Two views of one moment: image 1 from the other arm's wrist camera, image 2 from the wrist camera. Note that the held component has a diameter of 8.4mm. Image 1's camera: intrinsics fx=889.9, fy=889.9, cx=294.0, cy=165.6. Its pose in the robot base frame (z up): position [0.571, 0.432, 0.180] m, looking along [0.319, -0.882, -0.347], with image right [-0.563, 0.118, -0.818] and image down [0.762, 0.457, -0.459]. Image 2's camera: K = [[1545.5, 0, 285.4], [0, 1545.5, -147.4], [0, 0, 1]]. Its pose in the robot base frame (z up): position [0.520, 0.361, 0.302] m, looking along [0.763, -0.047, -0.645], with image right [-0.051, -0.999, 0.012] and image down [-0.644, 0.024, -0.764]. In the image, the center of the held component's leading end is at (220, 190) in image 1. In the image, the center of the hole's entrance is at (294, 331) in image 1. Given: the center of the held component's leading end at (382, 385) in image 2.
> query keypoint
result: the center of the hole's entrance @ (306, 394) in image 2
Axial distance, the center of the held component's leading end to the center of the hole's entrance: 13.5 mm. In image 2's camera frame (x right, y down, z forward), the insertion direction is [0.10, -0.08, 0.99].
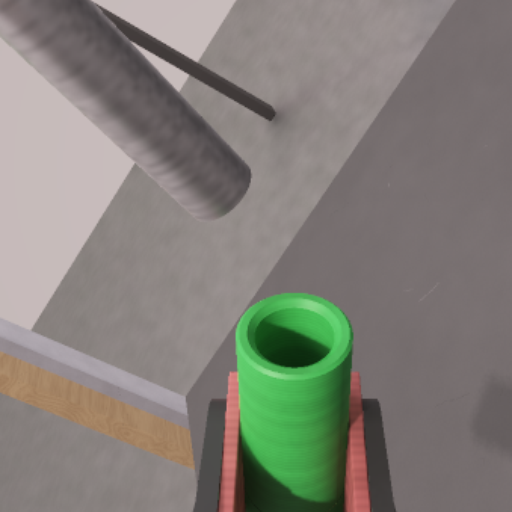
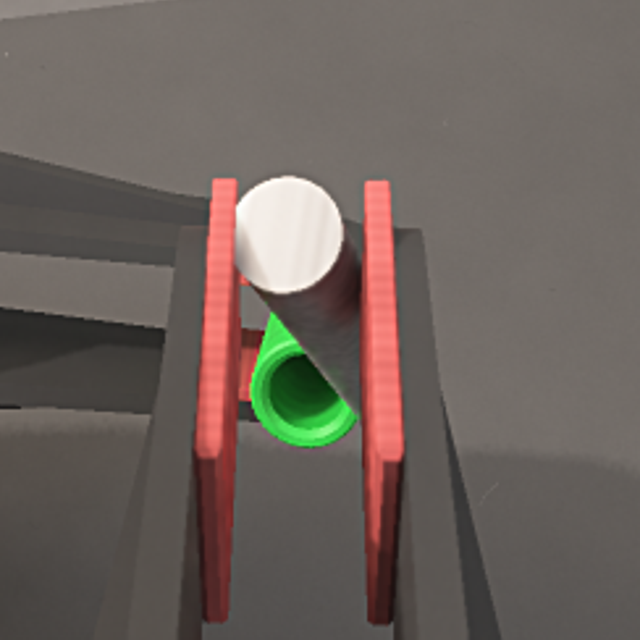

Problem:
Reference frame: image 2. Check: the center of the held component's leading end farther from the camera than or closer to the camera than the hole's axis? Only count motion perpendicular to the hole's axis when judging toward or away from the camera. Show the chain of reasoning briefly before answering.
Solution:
Image 2: tip at (382, 385), hole at (306, 394)
Image 1: tip at (220, 190), hole at (294, 331)
Let g be the gap along the axis, d the offset away from image 2's camera, and s the offset to the right in image 2
s ≈ 8.3 mm
In image 2 it looks -2.6 mm out along the axis: 0.41 g + 0.91 d - 0.05 s = -2.6
In image 1 it looks 15.6 mm out along the axis: 0.69 g - 0.03 d + 0.73 s = 15.6
Solving: g = 13.5 mm, d = -8.5 mm
Answer: Closer

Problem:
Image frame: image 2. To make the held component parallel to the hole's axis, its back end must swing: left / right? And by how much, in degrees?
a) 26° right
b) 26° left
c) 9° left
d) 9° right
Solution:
d

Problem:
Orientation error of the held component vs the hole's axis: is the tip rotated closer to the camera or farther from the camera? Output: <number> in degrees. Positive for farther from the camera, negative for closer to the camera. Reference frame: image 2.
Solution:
32

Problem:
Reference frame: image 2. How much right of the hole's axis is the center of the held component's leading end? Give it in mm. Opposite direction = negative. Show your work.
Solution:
Tip at (382, 385), hole at (306, 394)
Gap along the axis ≈ 13.5 mm
Pushed straight in, it lands at (387, 336)
Its miss has a component of 71.2 px right
Scale that way ≈ 8.59 px/mm
Offset = 71.2 / 8.59 = 8.3 mm
Answer: 8.3
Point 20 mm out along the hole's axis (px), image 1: (294, 191)
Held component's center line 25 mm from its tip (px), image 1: (67, 38)
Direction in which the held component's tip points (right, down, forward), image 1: [0.53, 0.59, 0.60]
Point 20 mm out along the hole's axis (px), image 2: (289, 477)
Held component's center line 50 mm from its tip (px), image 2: (311, 274)
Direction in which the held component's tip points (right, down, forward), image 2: [0.17, 0.47, 0.86]
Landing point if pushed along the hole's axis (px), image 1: (225, 279)

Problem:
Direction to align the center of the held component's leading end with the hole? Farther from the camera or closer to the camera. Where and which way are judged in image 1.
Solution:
Closer

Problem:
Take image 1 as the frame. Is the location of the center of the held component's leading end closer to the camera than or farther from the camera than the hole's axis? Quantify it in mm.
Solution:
Farther, 9.1 mm

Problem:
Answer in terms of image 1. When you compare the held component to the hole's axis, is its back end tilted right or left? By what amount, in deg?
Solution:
Left, 33°
